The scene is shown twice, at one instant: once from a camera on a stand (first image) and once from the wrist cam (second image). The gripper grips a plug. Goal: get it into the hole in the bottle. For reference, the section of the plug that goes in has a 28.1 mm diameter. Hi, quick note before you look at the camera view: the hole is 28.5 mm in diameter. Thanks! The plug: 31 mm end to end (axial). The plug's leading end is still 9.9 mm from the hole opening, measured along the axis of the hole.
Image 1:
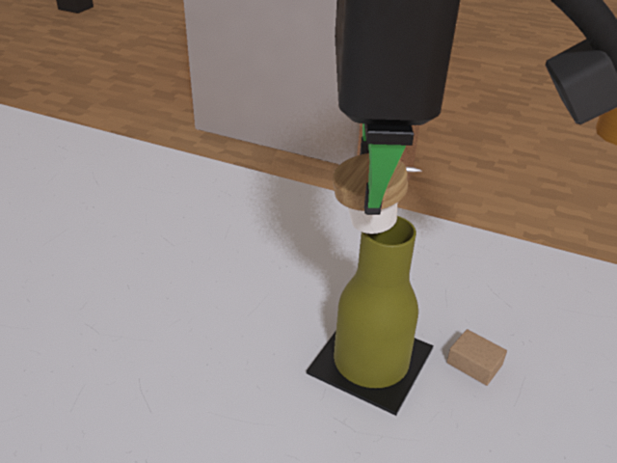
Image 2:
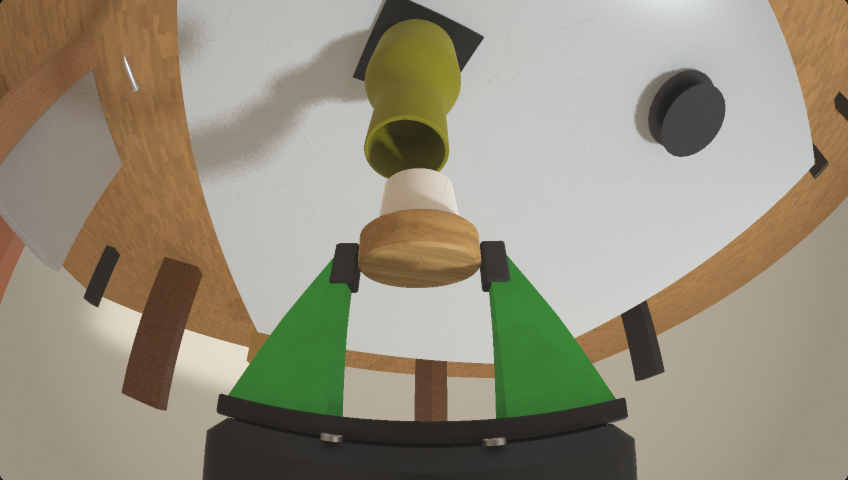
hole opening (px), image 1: (389, 229)
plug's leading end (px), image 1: (373, 219)
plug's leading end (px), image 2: (418, 190)
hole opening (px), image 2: (406, 152)
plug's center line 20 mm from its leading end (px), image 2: (419, 239)
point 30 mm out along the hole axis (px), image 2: (401, 214)
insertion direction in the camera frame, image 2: [0.01, -0.81, 0.59]
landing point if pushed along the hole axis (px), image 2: (418, 172)
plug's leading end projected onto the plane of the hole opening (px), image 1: (372, 233)
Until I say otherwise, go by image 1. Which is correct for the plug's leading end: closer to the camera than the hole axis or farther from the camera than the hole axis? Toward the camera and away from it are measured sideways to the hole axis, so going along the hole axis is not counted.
closer
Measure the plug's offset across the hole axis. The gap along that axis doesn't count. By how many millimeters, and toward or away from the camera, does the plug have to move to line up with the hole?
5.5 mm away from the camera.
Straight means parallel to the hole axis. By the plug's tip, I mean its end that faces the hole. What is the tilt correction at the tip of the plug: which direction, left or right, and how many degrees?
Left, 10°
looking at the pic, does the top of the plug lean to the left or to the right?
left
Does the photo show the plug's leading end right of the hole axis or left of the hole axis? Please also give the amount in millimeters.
9.1 mm left
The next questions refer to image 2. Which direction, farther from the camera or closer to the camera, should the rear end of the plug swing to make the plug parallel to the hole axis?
closer
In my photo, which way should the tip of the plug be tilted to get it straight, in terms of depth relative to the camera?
Away from the camera
